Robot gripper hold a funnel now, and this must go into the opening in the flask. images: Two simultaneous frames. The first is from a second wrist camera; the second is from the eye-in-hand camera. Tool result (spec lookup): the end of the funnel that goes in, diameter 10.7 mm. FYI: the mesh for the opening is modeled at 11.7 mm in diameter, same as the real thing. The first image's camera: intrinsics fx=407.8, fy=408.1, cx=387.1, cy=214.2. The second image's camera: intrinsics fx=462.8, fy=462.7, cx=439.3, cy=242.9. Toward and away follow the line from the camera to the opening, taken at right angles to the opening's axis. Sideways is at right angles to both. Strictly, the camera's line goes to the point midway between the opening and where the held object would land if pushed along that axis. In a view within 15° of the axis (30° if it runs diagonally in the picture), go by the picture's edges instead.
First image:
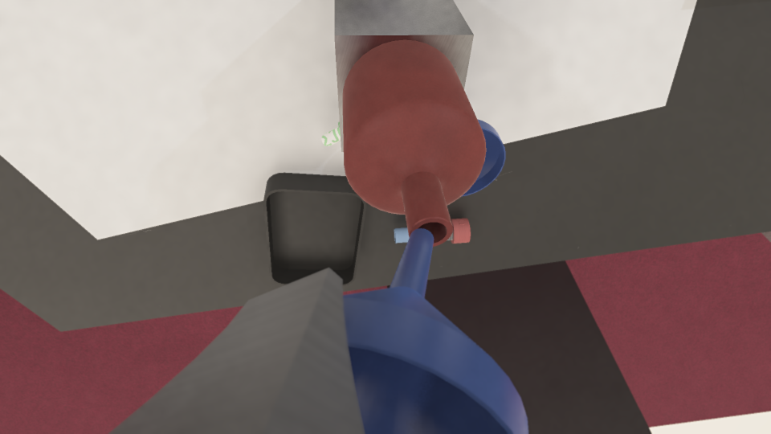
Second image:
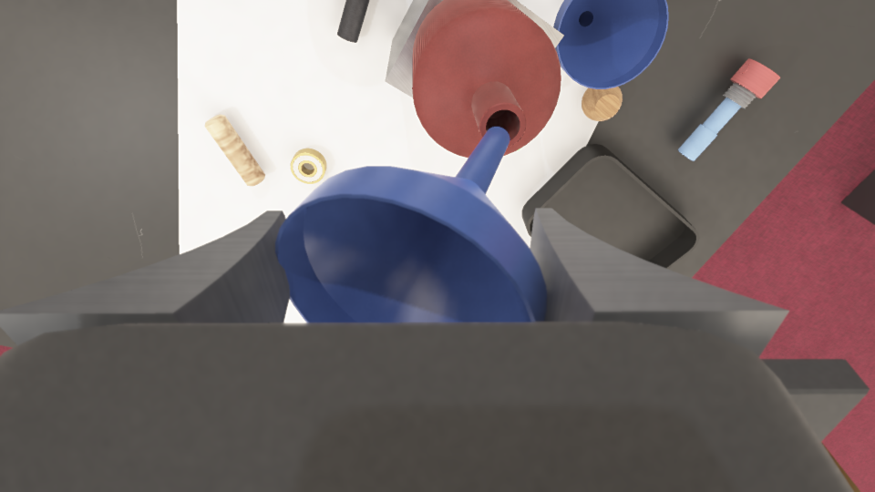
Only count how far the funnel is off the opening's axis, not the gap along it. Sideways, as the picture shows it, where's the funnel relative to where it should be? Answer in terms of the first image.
Too far left

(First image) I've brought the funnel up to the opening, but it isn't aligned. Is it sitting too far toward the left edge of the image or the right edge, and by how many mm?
The left edge, 3.6 mm

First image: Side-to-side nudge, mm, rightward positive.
3.6 mm

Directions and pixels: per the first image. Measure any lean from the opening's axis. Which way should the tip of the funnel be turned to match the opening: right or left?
Left

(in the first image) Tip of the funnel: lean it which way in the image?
Left

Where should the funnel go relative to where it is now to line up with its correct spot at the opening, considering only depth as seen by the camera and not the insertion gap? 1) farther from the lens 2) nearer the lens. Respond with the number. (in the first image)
1

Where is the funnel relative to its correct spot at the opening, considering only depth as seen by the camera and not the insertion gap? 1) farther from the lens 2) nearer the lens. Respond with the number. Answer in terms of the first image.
2

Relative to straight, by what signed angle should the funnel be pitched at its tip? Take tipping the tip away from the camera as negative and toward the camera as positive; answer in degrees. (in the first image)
+21°

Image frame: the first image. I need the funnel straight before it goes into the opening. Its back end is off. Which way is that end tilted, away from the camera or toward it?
Toward the camera.

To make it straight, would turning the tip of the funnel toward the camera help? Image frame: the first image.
Yes
